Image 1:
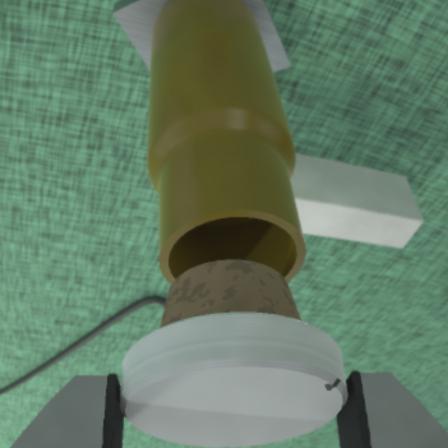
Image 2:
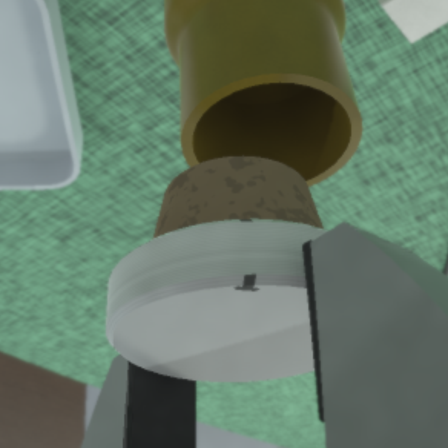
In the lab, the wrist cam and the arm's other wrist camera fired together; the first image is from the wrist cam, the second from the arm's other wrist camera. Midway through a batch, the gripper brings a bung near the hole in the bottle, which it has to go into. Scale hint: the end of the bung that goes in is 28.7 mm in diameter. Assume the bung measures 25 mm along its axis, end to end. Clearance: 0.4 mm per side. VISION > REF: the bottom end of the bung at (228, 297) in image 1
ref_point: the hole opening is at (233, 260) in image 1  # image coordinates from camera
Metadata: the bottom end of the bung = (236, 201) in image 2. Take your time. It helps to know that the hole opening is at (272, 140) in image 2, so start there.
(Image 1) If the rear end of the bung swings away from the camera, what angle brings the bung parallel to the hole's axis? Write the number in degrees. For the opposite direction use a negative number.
0
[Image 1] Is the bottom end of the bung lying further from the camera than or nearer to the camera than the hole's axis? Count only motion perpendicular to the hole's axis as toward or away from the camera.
nearer
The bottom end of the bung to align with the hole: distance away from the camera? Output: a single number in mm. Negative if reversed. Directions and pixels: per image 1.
8
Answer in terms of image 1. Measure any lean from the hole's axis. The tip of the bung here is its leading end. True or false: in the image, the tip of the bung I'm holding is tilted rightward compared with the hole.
True
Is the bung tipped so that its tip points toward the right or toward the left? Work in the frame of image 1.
Its tip points toward the right.
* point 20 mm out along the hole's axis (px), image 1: (241, 337)
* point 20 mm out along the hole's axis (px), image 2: (284, 232)
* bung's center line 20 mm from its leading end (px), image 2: (242, 312)
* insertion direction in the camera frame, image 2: [-0.02, -0.80, 0.60]
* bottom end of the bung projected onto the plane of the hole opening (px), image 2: (231, 133)
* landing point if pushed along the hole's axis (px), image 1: (223, 239)
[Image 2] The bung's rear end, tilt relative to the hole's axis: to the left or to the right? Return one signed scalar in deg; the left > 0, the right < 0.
1
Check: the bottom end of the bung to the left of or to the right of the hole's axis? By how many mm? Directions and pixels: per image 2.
left, 7 mm
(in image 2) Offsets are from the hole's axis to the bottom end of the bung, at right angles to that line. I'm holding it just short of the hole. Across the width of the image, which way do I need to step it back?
To the right.
